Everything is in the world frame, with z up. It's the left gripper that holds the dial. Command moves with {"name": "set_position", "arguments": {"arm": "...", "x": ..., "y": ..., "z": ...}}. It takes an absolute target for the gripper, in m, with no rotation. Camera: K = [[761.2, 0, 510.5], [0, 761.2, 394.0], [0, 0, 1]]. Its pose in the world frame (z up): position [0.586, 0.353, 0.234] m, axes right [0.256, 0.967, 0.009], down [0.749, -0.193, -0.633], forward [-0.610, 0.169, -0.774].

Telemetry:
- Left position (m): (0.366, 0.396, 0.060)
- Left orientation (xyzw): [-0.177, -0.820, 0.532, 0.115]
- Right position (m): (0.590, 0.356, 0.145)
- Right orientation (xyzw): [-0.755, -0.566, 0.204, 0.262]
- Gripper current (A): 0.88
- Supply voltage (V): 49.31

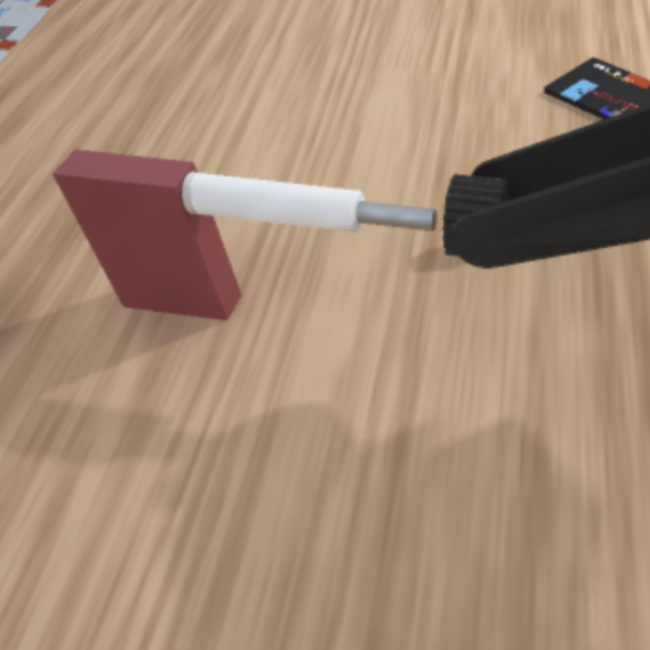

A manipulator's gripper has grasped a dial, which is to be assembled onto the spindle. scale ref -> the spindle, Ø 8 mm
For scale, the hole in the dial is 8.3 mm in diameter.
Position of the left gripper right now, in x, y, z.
(0.366, 0.396, 0.060)

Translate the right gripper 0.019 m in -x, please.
{"name": "set_position", "arguments": {"arm": "right", "x": 0.571, "y": 0.356, "z": 0.145}}
